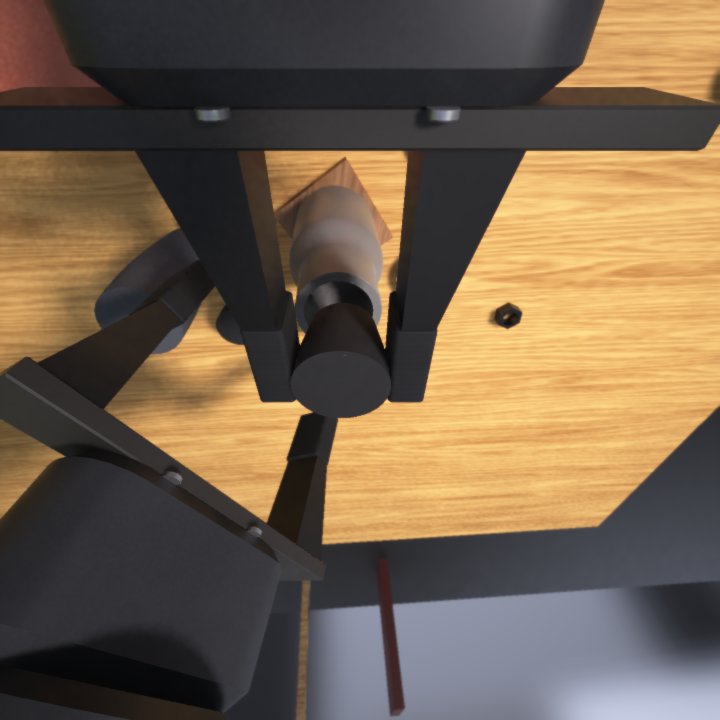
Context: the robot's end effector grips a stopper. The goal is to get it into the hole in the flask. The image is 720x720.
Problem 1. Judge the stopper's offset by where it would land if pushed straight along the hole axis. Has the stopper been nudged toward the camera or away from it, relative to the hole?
Toward it

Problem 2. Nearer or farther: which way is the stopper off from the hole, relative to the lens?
Nearer

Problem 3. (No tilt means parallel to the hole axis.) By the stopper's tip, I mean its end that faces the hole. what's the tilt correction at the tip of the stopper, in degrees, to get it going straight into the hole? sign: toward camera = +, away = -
-3.3°

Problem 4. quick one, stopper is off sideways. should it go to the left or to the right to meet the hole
to the left

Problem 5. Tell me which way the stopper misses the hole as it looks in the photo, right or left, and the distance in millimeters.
Right, 1.3 millimeters

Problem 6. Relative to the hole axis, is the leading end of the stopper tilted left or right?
right
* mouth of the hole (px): (338, 312)
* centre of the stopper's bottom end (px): (343, 330)
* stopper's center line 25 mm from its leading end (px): (341, 386)
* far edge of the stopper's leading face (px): (344, 353)
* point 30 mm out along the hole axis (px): (340, 364)
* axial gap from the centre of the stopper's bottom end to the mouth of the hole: 19.9 mm
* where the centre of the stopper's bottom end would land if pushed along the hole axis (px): (341, 298)
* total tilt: 4.8°
